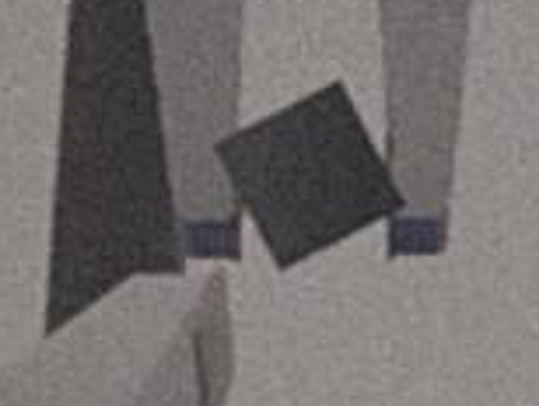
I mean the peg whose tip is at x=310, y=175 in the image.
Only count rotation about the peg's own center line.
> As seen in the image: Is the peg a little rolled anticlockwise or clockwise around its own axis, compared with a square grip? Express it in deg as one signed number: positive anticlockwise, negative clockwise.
27
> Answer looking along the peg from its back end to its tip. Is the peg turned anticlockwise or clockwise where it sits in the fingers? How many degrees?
27° clockwise
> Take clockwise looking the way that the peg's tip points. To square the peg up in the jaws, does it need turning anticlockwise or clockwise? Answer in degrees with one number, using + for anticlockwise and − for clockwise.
27
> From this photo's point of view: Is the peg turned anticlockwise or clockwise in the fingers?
Anticlockwise
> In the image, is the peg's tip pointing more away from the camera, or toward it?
Toward
